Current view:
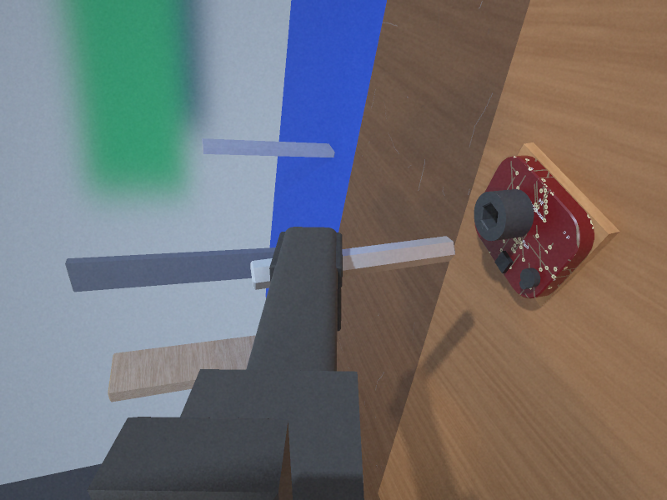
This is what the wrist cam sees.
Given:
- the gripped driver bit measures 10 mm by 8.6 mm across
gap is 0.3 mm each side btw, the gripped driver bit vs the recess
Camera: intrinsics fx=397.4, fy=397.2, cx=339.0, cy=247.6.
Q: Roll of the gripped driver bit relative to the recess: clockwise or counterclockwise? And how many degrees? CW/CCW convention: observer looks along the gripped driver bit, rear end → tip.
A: Counterclockwise, 22 degrees
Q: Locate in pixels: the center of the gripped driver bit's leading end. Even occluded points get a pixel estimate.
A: [449, 248]
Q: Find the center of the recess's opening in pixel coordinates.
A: [489, 216]
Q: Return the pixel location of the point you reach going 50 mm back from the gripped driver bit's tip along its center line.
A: [326, 265]
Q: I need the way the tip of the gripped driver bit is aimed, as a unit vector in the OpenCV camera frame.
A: [0.95, -0.12, 0.27]
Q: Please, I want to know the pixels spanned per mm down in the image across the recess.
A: 2.5
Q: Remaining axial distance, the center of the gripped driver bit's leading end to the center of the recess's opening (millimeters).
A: 19.5 mm
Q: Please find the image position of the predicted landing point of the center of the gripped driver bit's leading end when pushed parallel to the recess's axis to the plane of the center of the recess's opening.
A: [491, 242]
